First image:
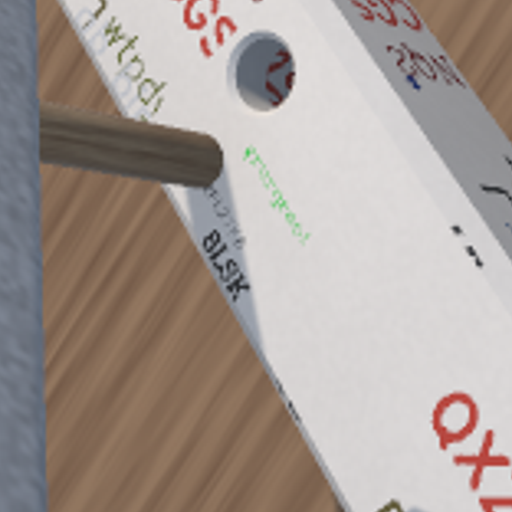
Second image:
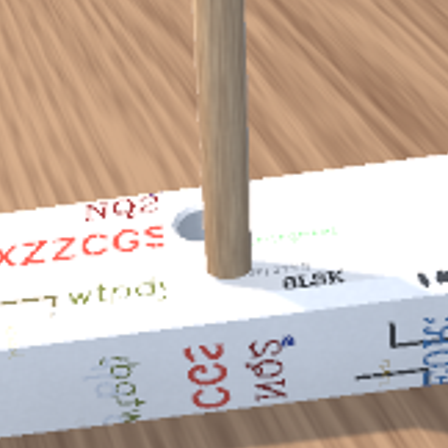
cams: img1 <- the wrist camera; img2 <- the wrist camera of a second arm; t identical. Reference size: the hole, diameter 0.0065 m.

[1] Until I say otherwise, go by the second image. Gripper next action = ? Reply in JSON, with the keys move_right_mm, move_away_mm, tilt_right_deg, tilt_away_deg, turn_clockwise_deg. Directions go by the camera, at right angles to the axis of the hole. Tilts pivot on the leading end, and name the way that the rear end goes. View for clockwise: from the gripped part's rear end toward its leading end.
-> {"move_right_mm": -2.0, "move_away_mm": 9.7, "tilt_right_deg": -5, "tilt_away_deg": -7, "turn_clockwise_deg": 0}
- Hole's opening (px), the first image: (260, 73)
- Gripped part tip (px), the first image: (199, 160)
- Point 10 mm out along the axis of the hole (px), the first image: (185, 60)
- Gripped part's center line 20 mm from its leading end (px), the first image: (69, 136)
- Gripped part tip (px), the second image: (228, 267)
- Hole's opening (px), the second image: (204, 221)
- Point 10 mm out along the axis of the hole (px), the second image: (193, 149)
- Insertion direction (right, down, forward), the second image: [0.14, 0.75, 0.64]
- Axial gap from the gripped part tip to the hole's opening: 1 mm
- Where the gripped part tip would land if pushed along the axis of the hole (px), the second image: (229, 270)
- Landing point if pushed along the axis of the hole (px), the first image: (202, 161)
